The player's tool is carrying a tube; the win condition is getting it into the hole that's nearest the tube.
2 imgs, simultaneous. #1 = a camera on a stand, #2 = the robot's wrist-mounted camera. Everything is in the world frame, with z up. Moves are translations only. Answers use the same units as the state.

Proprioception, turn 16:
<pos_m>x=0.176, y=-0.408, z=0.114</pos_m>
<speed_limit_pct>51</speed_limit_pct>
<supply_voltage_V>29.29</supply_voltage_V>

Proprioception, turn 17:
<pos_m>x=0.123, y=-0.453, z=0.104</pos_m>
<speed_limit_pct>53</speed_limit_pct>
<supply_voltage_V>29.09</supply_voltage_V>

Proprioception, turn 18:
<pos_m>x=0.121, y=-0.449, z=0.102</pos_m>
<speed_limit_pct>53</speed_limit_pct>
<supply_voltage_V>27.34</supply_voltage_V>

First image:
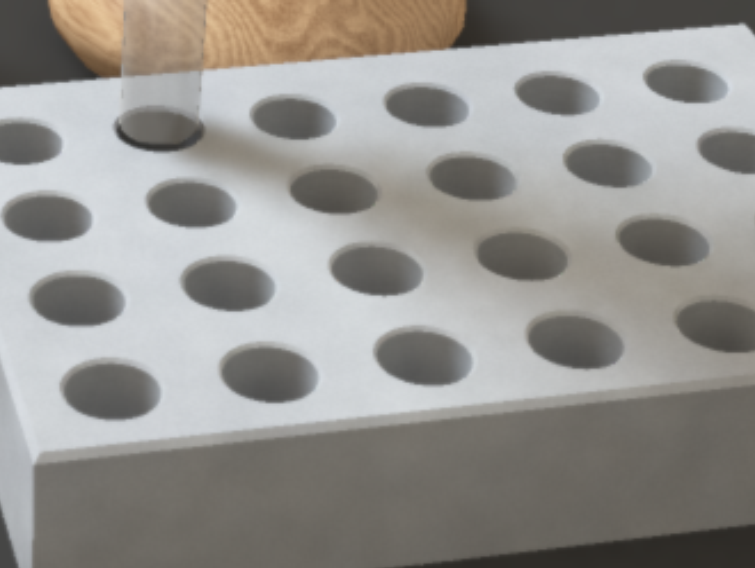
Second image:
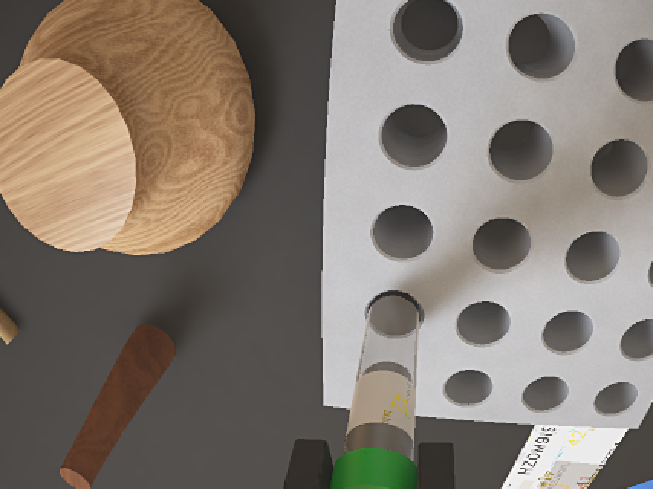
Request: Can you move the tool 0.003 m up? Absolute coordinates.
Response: x=0.121, y=-0.449, z=0.105
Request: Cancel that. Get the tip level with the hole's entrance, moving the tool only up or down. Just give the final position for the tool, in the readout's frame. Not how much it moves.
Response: x=0.121, y=-0.449, z=0.102
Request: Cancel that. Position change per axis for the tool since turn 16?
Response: x=-0.055, y=-0.041, z=-0.012
